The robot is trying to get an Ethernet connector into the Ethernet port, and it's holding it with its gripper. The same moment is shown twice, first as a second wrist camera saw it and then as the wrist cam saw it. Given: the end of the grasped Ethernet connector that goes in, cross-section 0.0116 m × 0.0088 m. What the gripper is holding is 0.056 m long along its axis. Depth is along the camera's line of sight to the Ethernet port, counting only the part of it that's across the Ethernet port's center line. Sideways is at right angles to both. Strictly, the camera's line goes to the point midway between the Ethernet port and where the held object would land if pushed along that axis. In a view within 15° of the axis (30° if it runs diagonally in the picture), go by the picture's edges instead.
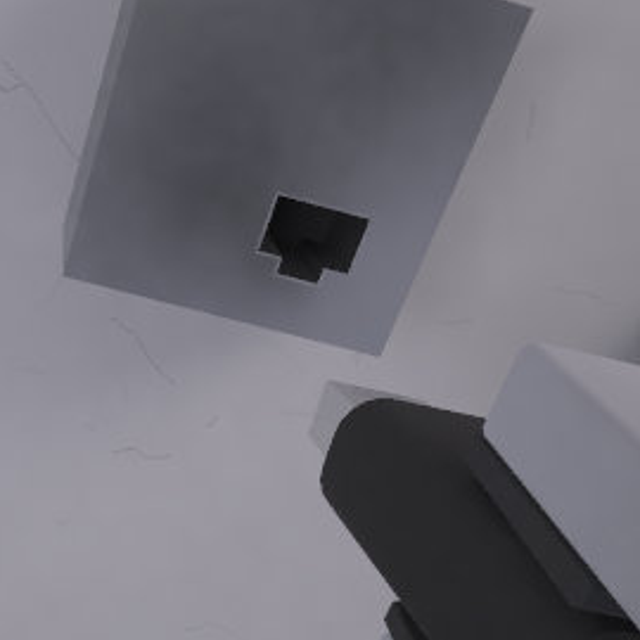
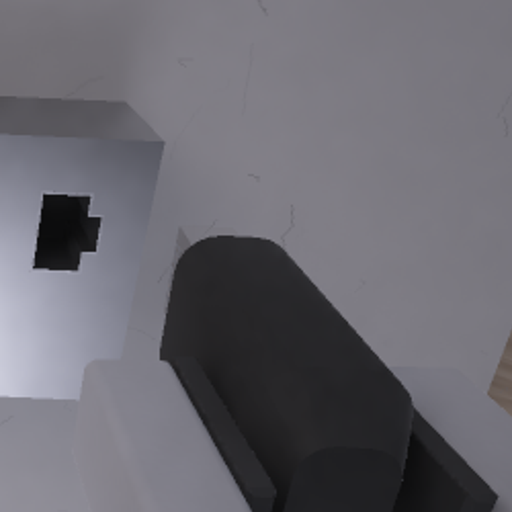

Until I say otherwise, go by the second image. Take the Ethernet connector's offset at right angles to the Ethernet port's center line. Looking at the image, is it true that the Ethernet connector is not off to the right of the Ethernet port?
No
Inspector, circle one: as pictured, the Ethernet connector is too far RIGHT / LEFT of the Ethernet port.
Right
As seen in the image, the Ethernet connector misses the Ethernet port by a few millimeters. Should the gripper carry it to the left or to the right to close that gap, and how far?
To the left, 13.2 mm
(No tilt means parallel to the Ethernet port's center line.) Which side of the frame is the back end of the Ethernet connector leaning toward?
Left
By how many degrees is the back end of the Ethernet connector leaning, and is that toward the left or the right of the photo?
3°, toward the left.
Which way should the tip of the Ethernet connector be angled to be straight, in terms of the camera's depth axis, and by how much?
Toward the camera, 6°
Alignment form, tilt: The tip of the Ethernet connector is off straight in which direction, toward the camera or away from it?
The tip is off straight by 6° away from the camera.
